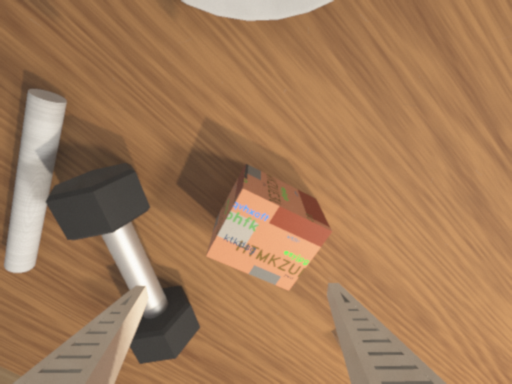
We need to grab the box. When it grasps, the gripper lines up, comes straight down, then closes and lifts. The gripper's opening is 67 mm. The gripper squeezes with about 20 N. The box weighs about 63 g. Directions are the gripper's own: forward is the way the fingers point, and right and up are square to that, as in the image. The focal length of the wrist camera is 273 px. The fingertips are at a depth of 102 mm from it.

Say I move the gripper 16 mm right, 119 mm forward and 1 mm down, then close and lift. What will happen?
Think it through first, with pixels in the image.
Open fingertips: (224, 180) and (311, 178)
Their height above the table: 29 mm
Way in: clear.
The fingers overlap it by 28 mm from their tips.
They meet a corner or a slope.
That's too steep for friction to hold.
Answer: It slips out as the fingers close.
